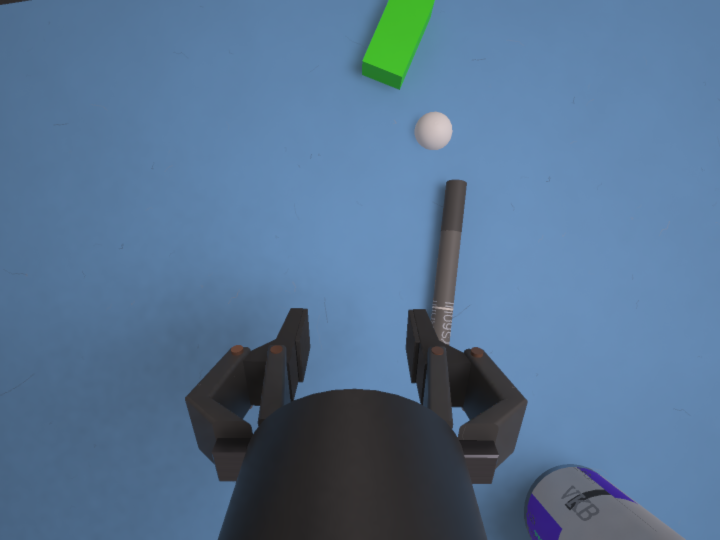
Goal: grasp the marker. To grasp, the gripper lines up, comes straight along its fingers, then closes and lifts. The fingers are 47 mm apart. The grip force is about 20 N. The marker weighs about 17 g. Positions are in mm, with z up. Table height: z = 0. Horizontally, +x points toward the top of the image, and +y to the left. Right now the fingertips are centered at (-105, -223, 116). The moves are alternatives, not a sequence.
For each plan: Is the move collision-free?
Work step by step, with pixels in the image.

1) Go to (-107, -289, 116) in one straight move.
Path of the gripper's tip: (358, 328) to (495, 333)
Height above the table: 116 mm to 116 mm
Nothing is in the way.
Answer: Yes

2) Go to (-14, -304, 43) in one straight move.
Path of the gripper's tip: (358, 328) to (474, 186)
Height above the table: 116 mm to 43 mm
Nothing is in the way.
Answer: Yes

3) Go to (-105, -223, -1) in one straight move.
Path of the gripper's tip: (358, 328) to (359, 314)
Height above the table: 116 mm to -1 mm
After 111 mm, a finger hits the table at (320, 327).
Answer: No
